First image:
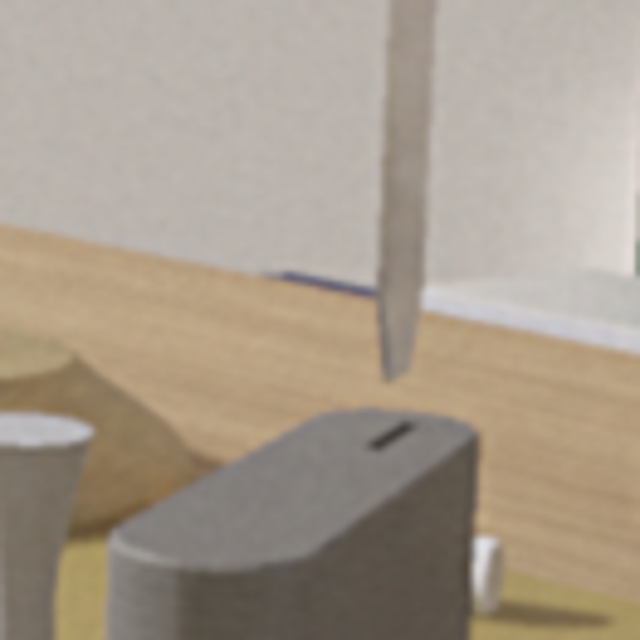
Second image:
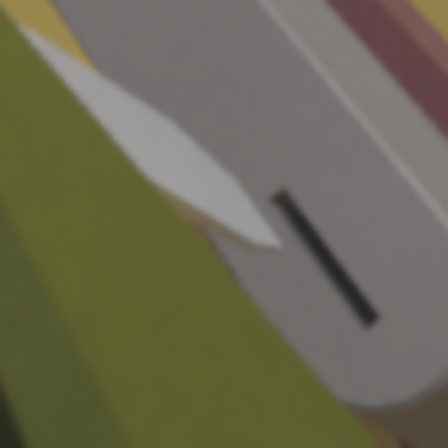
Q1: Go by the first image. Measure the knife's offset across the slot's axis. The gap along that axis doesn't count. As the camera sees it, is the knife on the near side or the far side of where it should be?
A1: the near side
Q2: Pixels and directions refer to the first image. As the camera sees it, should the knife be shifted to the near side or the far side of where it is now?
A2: the far side
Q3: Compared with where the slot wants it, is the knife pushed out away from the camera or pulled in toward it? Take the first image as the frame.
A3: Pulled in
